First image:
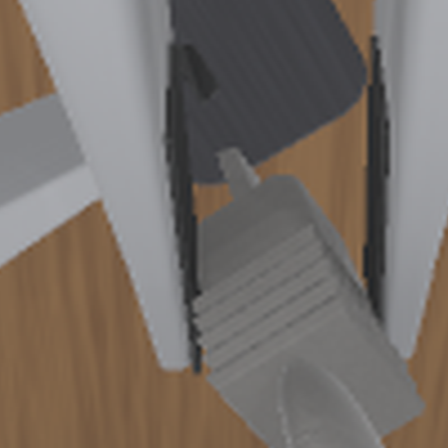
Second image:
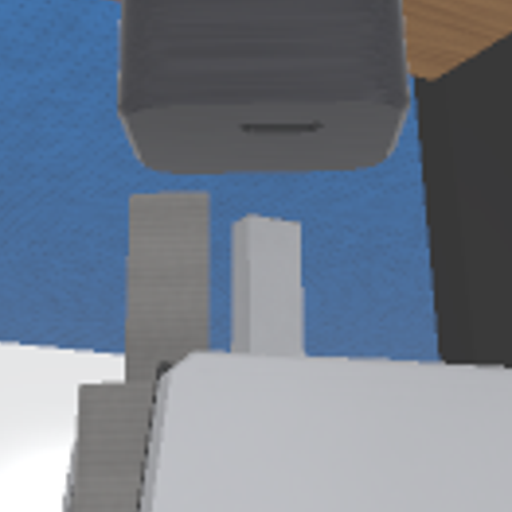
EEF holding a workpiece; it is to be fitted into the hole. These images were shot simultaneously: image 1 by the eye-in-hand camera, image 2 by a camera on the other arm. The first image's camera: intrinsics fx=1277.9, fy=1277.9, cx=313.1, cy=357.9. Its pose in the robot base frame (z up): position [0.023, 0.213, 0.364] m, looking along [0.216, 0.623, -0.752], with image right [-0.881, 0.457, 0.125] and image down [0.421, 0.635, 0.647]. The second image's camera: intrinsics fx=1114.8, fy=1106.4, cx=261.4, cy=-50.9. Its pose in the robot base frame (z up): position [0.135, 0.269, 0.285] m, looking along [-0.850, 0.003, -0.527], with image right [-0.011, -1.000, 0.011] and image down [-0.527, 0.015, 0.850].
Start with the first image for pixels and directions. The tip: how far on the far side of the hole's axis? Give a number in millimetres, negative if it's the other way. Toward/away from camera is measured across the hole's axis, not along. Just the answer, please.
8.8

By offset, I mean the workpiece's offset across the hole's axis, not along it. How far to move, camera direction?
8.8 mm toward the camera.
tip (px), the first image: [241, 169]
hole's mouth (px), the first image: [195, 72]
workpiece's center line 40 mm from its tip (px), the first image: [330, 423]
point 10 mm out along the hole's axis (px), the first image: [210, 117]
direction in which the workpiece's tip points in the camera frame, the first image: [-0.21, -0.59, 0.78]
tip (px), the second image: [171, 195]
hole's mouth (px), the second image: [280, 128]
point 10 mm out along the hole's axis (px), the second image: [284, 251]
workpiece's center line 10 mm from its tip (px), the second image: [169, 326]
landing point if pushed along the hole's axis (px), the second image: [172, 127]
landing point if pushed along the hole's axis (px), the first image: [232, 143]
